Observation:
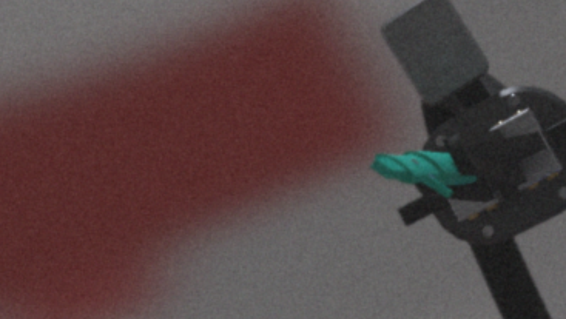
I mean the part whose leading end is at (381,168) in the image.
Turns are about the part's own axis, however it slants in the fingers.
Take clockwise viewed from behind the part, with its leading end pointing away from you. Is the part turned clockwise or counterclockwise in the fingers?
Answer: Clockwise

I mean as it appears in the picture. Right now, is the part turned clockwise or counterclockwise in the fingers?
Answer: Counterclockwise

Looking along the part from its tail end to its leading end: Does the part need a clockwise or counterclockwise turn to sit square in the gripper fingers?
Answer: Counterclockwise
